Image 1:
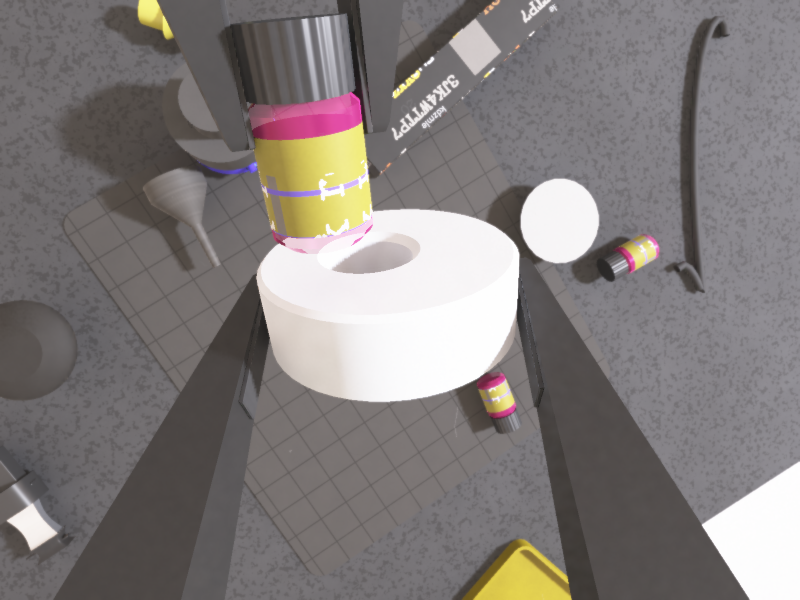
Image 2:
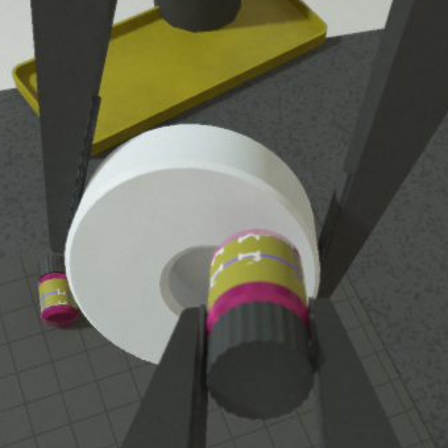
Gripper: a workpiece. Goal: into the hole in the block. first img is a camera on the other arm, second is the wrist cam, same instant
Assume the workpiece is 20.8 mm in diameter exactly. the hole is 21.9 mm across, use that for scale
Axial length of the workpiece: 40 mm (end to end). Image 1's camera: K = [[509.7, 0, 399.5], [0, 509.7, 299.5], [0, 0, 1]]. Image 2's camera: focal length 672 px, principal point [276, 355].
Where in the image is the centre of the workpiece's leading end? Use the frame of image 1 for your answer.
[325, 236]
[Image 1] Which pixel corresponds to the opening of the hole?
[369, 250]
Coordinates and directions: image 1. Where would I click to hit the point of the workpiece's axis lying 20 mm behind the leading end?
[308, 139]
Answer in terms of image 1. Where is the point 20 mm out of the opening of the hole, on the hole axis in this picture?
[360, 171]
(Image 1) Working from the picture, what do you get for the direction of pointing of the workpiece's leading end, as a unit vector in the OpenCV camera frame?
[0.08, 0.85, 0.51]
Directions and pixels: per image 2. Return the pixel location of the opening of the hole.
[210, 288]
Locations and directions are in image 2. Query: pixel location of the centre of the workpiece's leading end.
[256, 264]
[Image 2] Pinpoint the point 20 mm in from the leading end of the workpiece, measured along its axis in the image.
[258, 316]
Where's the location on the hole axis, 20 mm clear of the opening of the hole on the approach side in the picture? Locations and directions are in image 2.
[206, 338]
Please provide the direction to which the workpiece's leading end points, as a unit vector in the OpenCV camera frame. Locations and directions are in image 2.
[-0.04, -0.64, 0.77]
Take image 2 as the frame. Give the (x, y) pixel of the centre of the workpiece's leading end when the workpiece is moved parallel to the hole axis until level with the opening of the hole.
[256, 238]
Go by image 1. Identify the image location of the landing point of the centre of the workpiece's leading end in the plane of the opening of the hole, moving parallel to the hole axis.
[332, 284]
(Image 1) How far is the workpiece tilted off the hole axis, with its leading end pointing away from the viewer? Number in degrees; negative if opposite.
2
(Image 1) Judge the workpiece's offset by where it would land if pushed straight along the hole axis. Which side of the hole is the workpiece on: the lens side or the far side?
the lens side
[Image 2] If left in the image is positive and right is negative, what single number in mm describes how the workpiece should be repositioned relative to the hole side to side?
+11 mm
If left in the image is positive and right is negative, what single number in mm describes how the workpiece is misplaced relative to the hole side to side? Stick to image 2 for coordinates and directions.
-11 mm
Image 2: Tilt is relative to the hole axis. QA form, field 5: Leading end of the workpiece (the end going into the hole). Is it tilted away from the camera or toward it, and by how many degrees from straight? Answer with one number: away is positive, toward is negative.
2°
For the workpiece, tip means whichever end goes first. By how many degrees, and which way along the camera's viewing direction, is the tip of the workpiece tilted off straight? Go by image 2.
2° away from the camera
